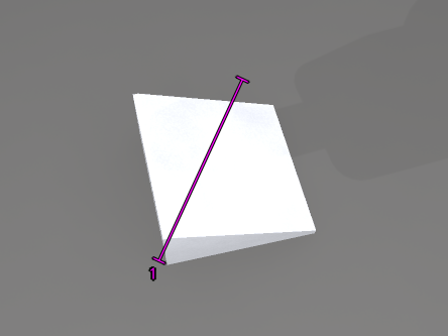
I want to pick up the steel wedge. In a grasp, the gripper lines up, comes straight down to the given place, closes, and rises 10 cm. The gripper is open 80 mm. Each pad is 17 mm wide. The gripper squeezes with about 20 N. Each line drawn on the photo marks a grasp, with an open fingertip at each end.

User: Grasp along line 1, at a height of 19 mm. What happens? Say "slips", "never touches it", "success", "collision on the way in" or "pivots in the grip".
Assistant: slips
